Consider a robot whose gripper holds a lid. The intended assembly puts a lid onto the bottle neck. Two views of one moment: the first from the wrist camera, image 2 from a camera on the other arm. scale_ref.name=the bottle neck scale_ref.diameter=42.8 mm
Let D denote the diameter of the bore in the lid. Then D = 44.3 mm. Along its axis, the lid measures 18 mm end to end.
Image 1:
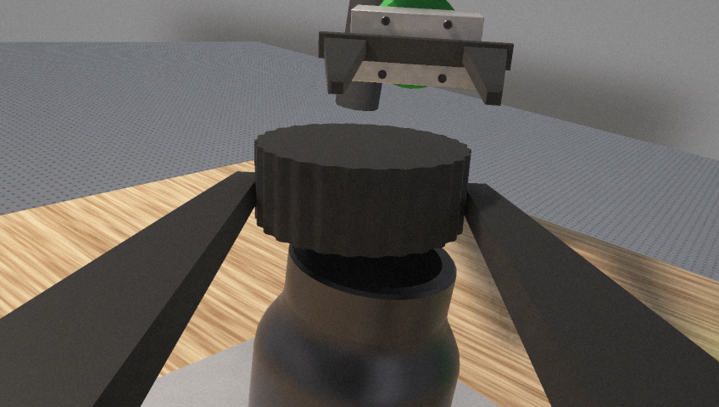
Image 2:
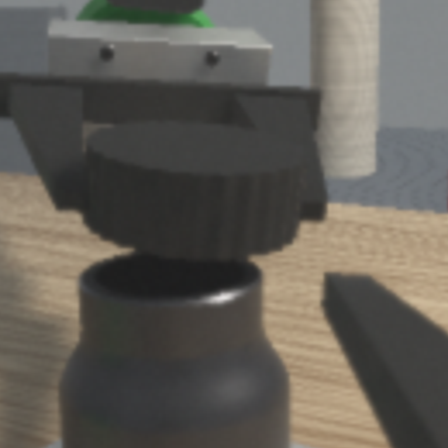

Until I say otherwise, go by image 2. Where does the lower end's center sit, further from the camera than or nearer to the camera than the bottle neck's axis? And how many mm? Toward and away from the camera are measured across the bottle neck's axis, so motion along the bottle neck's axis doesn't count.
further, 3.9 mm
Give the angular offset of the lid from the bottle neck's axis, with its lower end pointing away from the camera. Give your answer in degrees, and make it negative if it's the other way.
3
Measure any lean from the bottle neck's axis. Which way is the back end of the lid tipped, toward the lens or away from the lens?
Toward the lens
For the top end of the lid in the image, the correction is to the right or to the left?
left
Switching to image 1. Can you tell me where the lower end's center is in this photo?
[359, 217]
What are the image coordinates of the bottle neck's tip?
[373, 252]
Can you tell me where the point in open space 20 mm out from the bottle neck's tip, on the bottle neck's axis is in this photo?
[386, 178]
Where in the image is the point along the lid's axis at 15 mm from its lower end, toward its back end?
[362, 156]
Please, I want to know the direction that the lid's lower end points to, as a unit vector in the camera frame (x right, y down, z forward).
[-0.05, 0.95, 0.30]
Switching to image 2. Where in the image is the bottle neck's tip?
[170, 272]
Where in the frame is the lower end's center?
[189, 223]
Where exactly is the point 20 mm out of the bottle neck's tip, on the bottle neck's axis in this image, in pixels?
[167, 186]
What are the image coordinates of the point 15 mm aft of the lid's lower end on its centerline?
[194, 159]
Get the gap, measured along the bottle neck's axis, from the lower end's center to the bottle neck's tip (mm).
10.3 mm
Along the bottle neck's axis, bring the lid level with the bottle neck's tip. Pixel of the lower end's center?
[190, 267]
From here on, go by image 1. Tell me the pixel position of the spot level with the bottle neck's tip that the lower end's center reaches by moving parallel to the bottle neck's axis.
[353, 255]
